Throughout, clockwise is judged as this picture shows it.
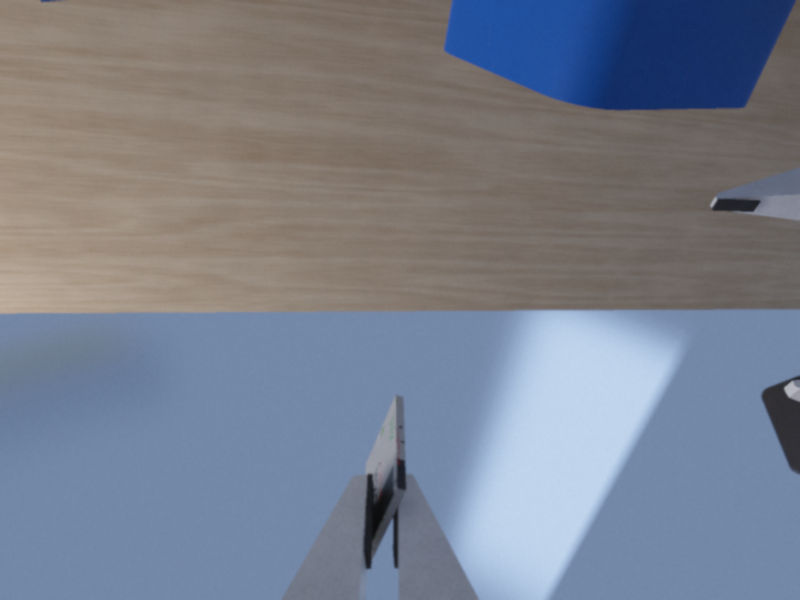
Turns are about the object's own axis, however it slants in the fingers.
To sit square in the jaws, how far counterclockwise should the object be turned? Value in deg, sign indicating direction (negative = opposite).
+22
